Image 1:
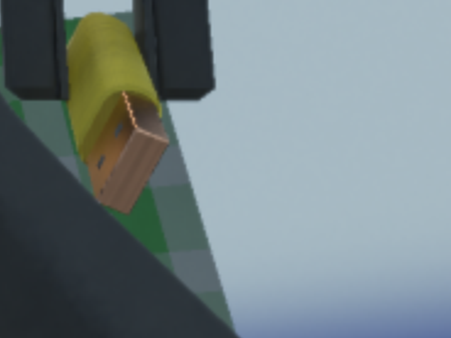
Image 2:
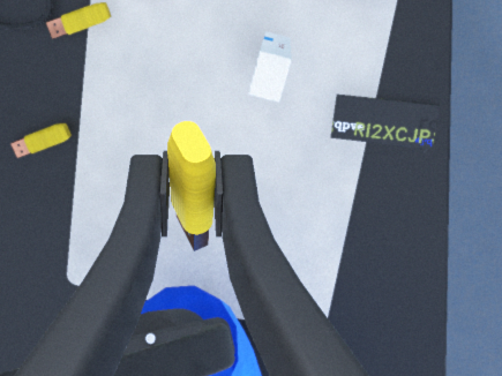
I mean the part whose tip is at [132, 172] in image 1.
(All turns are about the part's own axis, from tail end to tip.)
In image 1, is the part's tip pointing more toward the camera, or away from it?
toward
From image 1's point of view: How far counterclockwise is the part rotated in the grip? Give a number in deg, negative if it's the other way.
-26
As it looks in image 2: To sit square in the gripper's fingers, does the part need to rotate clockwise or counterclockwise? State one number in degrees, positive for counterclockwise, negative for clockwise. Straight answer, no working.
-26
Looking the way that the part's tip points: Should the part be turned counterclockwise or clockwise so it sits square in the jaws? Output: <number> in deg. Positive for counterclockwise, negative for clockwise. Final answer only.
-26
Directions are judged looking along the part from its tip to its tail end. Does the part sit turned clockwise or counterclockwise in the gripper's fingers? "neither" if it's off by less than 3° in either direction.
clockwise
